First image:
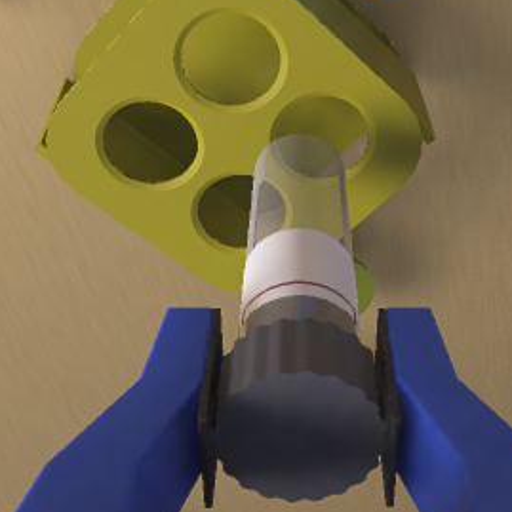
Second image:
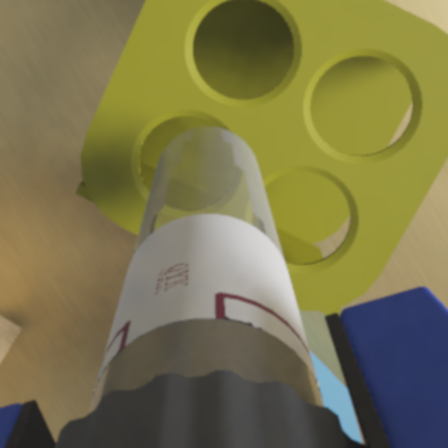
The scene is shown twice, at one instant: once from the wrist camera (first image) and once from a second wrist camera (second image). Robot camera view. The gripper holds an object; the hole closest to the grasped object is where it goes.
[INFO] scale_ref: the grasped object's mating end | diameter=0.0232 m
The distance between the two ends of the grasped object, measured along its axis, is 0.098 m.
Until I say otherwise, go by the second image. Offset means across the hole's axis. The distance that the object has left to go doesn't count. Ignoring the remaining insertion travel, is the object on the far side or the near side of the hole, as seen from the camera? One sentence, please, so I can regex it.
It is on the near side.
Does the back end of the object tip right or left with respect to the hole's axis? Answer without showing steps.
Right
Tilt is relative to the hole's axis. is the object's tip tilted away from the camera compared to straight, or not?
no
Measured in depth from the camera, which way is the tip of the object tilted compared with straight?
Toward the camera
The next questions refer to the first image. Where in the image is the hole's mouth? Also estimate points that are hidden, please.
[322, 140]
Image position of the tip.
[299, 173]
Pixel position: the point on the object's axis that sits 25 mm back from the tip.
[299, 221]
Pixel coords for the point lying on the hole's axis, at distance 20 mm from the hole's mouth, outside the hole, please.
[327, 178]
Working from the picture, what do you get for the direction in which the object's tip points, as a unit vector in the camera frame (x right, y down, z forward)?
[-0.02, -0.53, 0.85]
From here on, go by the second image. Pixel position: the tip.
[207, 174]
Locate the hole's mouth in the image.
[186, 165]
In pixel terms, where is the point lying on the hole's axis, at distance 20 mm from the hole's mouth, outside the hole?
[177, 188]
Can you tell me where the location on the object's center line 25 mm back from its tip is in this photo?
[207, 221]
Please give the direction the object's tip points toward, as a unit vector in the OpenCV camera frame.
[0.01, -0.22, 0.98]
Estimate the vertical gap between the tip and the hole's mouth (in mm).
17
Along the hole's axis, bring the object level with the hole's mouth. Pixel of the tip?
[211, 156]
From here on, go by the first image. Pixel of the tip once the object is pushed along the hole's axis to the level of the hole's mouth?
[297, 141]
